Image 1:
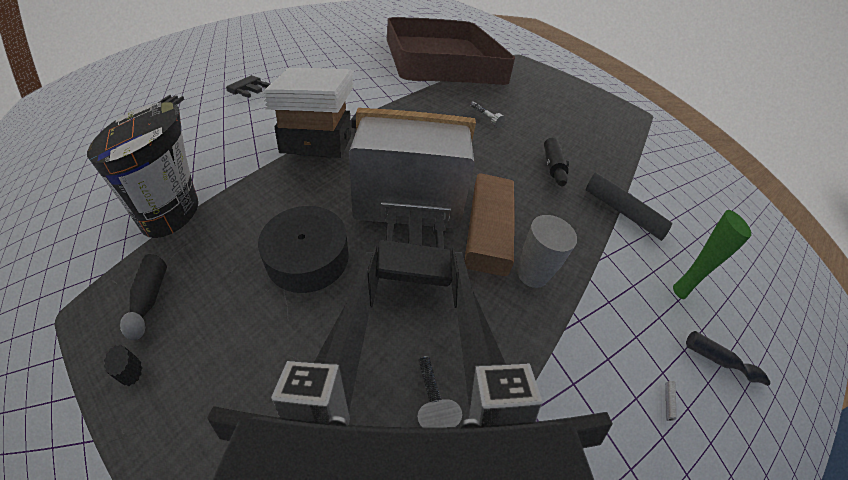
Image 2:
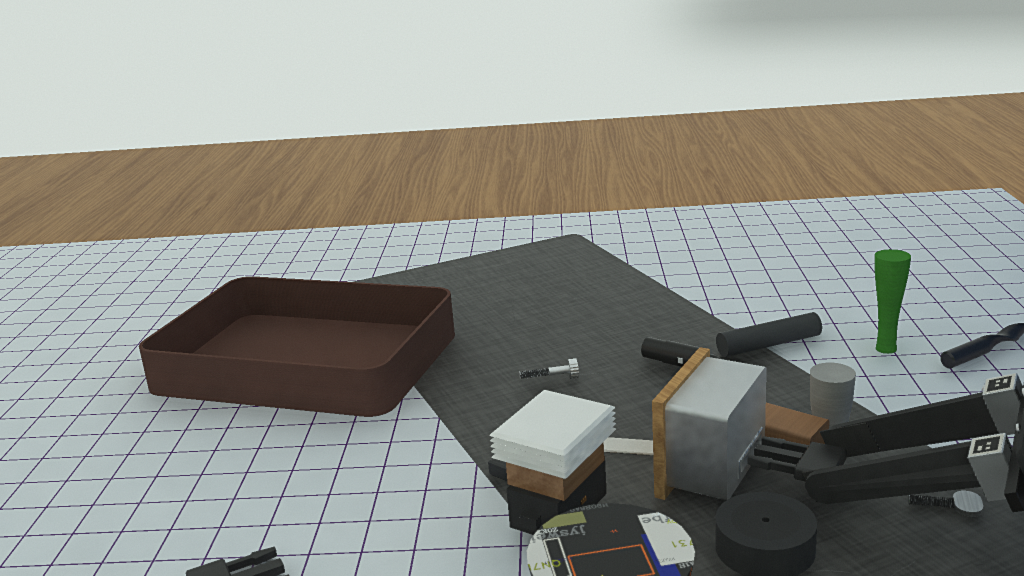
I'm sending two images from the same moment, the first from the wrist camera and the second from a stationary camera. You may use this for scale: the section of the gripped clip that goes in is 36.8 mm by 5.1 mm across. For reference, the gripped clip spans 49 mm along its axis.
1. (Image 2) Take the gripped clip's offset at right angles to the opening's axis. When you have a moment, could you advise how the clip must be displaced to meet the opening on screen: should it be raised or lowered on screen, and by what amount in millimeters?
Lowered, 1.9 mm
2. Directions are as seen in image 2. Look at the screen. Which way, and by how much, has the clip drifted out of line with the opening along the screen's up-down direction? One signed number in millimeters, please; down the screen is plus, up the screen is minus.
-1.9 mm
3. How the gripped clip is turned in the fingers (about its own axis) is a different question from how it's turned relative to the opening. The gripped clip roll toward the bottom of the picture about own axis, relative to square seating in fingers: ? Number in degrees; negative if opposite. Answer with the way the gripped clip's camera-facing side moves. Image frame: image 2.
-12.2
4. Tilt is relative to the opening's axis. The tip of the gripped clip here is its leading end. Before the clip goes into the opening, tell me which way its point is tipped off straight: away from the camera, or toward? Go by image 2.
Toward
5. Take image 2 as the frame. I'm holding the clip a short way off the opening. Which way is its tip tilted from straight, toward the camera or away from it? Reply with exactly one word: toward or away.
toward
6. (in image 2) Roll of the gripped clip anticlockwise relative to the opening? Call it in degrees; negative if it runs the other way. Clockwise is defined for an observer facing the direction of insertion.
-6.9
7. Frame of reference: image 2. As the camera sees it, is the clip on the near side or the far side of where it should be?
the near side
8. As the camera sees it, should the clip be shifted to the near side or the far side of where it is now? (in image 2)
the far side
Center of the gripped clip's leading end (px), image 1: (415, 213)
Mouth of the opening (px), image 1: (415, 213)
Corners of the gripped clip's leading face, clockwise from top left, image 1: (389, 206), (442, 214), (440, 220), (388, 212)
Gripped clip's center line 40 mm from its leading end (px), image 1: (414, 265)
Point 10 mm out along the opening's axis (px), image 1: (414, 224)
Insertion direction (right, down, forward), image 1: [0.03, -0.74, 0.67]
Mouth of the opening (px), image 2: (751, 452)
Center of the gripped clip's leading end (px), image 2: (755, 450)
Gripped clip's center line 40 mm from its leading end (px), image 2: (823, 464)
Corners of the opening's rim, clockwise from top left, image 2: (761, 432), (761, 442), (741, 473), (741, 463)
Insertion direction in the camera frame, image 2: [-0.86, -0.13, 0.49]
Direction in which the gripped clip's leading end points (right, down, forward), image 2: [-0.88, -0.13, 0.46]
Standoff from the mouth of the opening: 2.4 mm
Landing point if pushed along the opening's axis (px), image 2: (751, 449)
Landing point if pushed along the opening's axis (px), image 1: (415, 210)
